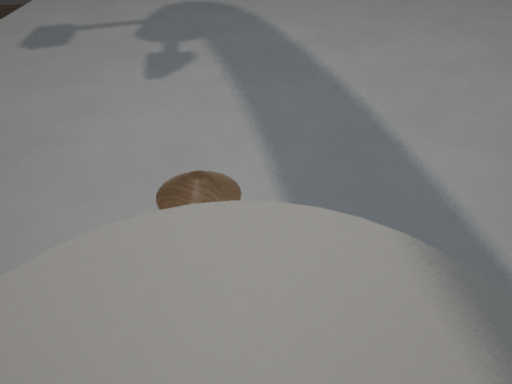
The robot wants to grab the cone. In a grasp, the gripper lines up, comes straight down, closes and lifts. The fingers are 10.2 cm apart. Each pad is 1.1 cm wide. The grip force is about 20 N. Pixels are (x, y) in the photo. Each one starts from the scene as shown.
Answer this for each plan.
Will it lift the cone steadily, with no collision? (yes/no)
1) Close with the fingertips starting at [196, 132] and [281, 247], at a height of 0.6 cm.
no
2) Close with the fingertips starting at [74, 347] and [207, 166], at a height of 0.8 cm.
no
